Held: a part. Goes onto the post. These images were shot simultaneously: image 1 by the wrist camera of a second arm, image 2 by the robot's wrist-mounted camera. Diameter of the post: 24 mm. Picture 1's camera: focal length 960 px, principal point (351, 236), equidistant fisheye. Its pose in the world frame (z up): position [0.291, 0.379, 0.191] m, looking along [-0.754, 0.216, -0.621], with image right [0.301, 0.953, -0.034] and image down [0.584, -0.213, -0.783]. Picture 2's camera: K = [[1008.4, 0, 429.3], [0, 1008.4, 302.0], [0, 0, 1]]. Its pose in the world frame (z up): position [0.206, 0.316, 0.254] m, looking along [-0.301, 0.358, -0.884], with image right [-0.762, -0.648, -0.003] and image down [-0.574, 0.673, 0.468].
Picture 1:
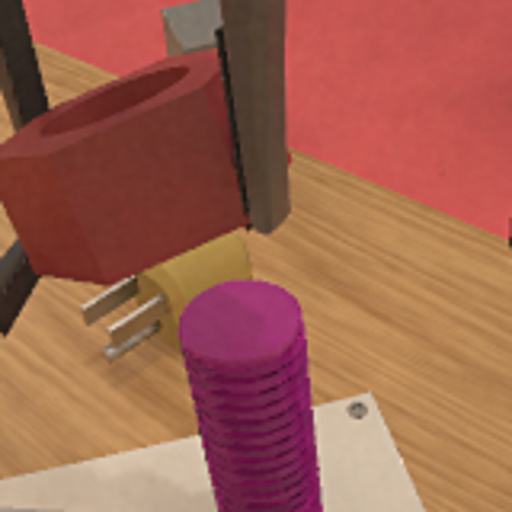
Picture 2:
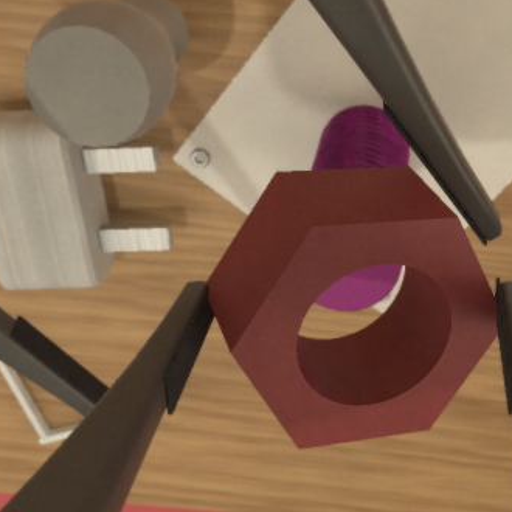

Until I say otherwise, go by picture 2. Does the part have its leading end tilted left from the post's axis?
Yes

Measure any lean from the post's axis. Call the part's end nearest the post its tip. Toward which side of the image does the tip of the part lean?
Left

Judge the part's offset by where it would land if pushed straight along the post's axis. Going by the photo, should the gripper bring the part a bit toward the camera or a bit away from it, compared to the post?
A bit away from the camera, 12.2 mm.

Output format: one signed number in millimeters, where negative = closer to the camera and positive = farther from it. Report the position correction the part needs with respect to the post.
12.2

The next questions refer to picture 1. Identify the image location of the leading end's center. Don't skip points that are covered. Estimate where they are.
(165, 218)

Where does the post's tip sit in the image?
(239, 318)

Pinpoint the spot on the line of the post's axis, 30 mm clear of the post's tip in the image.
(220, 183)

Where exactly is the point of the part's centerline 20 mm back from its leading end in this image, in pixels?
(115, 102)

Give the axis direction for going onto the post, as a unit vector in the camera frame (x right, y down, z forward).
[0.03, 0.78, 0.62]

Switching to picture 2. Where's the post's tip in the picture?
(344, 262)

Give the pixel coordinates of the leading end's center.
(335, 275)

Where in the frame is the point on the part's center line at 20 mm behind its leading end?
(375, 335)

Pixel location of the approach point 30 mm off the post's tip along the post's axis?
(331, 336)

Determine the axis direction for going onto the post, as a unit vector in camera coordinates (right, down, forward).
[0.00, -0.47, 0.88]

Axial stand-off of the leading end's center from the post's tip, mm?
30.5 mm

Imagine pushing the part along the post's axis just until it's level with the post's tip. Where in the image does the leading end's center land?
(349, 205)

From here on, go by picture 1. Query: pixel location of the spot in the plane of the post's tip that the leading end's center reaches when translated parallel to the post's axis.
(192, 355)
